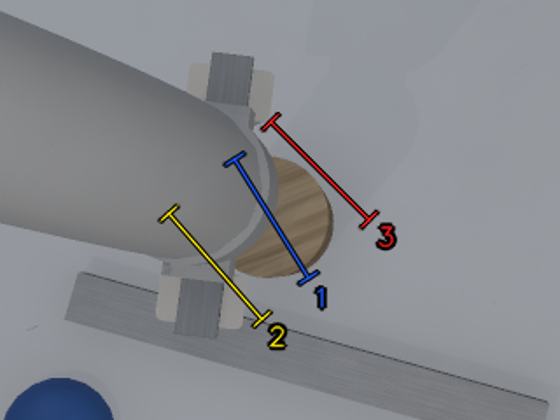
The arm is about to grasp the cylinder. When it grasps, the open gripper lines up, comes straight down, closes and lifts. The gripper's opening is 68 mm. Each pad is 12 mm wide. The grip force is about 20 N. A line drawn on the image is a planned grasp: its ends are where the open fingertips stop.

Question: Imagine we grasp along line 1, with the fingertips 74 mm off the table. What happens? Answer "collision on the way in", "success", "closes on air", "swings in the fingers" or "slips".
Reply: success
